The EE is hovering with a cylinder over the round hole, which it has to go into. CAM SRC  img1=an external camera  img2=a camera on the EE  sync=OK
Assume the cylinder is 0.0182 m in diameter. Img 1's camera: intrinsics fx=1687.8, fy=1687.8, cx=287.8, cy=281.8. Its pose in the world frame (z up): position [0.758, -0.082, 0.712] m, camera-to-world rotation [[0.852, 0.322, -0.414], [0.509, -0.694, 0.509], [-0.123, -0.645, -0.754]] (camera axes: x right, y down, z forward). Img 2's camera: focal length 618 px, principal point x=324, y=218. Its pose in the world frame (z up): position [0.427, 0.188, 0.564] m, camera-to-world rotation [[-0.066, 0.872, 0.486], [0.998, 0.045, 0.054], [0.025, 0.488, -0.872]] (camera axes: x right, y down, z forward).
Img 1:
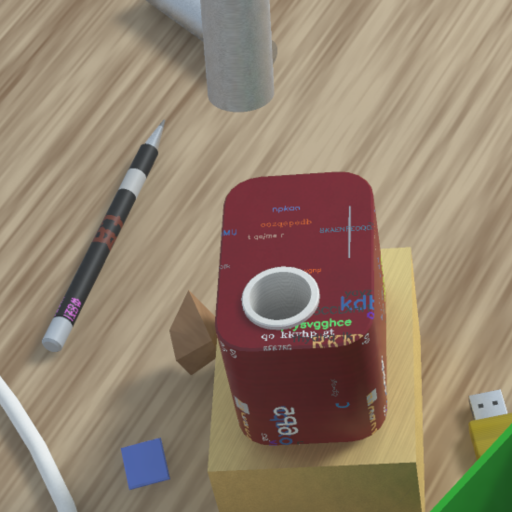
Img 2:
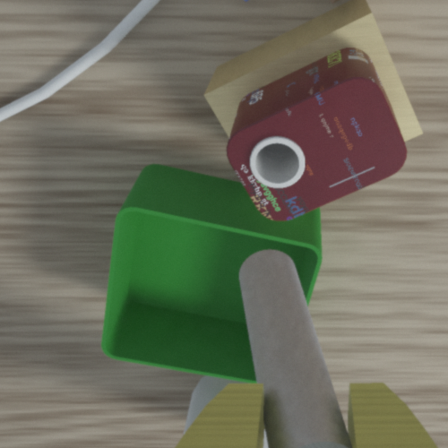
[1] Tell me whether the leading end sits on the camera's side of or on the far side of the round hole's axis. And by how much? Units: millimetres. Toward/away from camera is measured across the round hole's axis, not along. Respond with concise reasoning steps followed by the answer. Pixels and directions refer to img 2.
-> Img 2: leading end at x=267, y=273, round hole at x=277, y=163
Img 1: leading end at x=241, y=93, round hole at x=280, y=295
Let g be the gap along the axis, d the offset away from img 2's camera, and s the offset to the right in img 2
s ≈ 0.4 mm
In img 2 it looks 35.3 mm out along the axis: 0.41 g + 0.91 d = 35.3
In img 1 it looks 56.1 mm out along the axis: 0.65 g - 0.52 d + 0.55 s = 56.1
Solving: g = 86.0 mm, d = 0.0 mm
Answer: 0.0 mm
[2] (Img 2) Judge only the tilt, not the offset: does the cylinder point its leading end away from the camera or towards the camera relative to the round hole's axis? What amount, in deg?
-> away, 1°
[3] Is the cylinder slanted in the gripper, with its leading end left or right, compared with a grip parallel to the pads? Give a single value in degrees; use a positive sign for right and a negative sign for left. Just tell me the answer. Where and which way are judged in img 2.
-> -11
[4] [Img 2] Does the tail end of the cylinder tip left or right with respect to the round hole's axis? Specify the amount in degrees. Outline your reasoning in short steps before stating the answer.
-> Leading end at x=267, y=273
50 mm back along its center line: x=294, y=383
If it were straight, that would be at x=256, y=387
The difference has a component of 37.3 px right
At about 3.99 px/mm, that's 37.3 / 3.99 = 9.3 mm
Its tail end leans asin(9.3 / 50) = 11° that way, so its leading end points left
Answer: right, 11°
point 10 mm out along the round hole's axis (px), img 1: x=276, y=274
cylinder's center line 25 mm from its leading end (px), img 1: x=235, y=13
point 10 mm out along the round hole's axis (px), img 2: x=276, y=173
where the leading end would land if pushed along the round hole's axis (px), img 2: x=278, y=163
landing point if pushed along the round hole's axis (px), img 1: x=280, y=294
